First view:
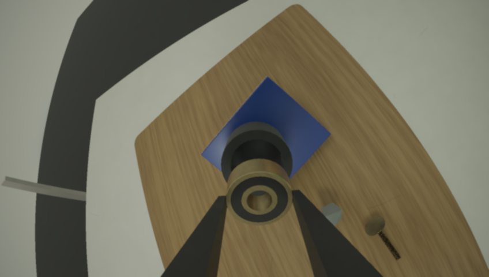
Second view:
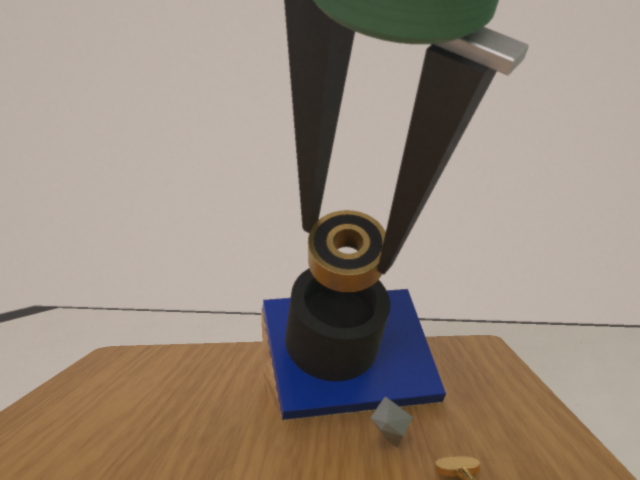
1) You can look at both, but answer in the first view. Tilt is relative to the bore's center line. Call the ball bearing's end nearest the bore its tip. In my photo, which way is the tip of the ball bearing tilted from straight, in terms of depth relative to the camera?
Toward the camera

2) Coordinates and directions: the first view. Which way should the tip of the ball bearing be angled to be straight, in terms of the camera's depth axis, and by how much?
Away from the camera, 10°

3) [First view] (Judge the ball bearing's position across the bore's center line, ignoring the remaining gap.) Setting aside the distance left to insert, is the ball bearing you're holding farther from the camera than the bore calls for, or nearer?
Farther

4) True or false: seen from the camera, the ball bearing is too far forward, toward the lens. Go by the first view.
False

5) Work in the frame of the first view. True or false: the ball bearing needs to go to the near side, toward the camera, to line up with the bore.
True
